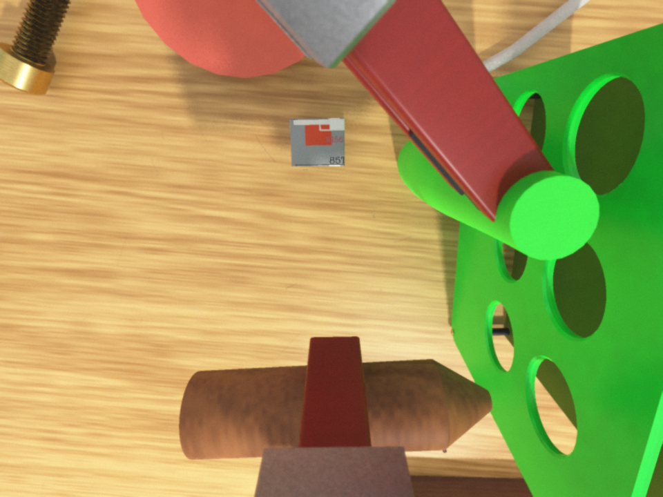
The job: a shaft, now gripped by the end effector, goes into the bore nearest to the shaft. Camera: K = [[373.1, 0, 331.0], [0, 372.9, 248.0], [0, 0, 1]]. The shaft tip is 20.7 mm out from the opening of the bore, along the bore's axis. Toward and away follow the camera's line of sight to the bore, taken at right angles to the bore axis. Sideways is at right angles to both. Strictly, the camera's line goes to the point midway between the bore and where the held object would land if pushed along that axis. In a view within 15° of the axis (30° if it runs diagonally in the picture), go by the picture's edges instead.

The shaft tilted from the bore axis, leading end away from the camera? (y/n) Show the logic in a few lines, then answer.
If it were straight, the shaft would be seen about 71° from end-on
It's seen about 73° from end-on
Its tail end leans 73 - 71 = 2° away from the camera, so its leading end points toward the camera
Final answer: No
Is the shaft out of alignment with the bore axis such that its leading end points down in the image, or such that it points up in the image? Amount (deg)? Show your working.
Leading end at (488, 400)
50 mm back along its center line: (348, 406)
If it were straight, that would be at (348, 400)
The difference has a component of 6.5 px down in the image
At about 2.98 px/mm, that's 6.5 / 2.98 = 2.2 mm
Its tail end leans asin(2.2 / 50) = 3° that way, so its leading end points up in the image
Final answer: Up, 3 deg
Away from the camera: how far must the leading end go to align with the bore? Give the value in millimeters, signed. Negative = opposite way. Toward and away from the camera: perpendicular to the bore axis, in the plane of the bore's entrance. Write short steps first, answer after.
Leading end at (488, 400), bore at (547, 404)
Gap along the axis ≈ 20.7 mm
Pushed straight in, it lands at (547, 400)
Its miss has a component of 0.9 px toward the camera
Scale that way ≈ 1.39 px/mm
Offset = 0.9 / 1.39 = 0.6 mm
Final answer: 0.6
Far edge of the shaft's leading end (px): (485, 400)
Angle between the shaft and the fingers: 91 deg
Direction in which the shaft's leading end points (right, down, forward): [1.00, -0.07, -0.06]
